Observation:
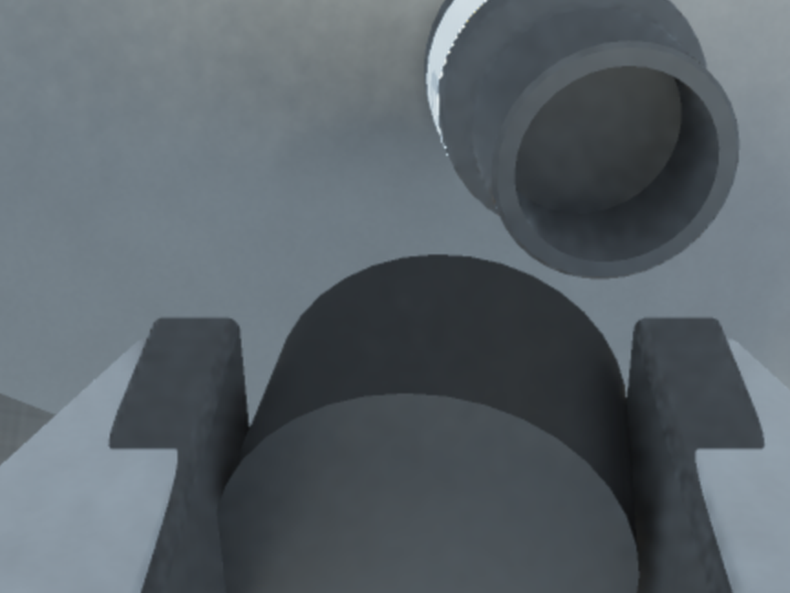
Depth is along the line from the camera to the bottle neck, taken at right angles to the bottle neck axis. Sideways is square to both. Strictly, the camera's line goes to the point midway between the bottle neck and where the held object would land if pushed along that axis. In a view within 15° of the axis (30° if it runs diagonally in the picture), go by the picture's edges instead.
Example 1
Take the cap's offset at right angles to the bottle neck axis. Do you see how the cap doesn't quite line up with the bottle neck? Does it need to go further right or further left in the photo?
It needs to go further right.
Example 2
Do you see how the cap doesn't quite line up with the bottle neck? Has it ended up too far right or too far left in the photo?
It's ended up too far left.
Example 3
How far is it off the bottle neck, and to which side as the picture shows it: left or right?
22.5 mm to the left
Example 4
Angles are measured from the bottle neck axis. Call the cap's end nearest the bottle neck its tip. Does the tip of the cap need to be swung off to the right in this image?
No.
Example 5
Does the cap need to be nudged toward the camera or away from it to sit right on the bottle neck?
Toward it
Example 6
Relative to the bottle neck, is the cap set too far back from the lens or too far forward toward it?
Too far back from the lens, 5.6 mm.
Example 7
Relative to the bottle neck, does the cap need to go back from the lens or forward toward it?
Forward toward the lens, 5.6 mm.
